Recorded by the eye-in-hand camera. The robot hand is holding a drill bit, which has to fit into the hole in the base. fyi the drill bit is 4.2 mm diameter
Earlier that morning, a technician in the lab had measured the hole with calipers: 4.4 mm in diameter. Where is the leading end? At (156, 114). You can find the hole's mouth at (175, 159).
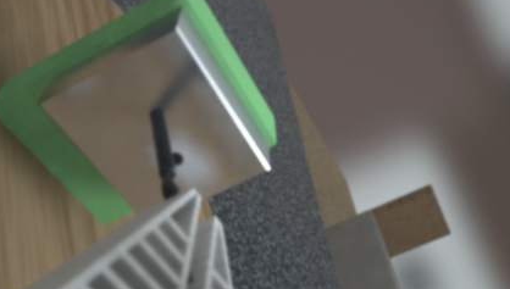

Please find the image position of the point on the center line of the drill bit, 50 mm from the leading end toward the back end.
(178, 233)

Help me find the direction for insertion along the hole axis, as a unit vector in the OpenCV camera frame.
[-0.08, -0.61, 0.79]

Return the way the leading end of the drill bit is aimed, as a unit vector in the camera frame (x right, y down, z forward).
[-0.28, -0.63, 0.73]

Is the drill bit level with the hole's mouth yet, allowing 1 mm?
yes

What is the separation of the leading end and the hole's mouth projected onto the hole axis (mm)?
0.5 mm

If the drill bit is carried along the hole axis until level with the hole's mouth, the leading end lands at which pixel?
(157, 113)

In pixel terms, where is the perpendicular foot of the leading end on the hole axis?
(175, 160)

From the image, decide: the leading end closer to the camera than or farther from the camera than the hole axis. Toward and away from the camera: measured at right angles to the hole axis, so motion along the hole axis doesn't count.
closer

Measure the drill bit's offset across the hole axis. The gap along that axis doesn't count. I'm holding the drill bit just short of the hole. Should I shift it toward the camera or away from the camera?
I should shift it away from the camera.

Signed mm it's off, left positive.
7.7 mm

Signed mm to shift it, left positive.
-7.7 mm

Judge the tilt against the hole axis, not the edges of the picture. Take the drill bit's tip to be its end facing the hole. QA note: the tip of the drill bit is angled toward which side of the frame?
Left

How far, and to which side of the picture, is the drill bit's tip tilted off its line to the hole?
12° to the left

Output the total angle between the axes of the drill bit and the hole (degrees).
12°
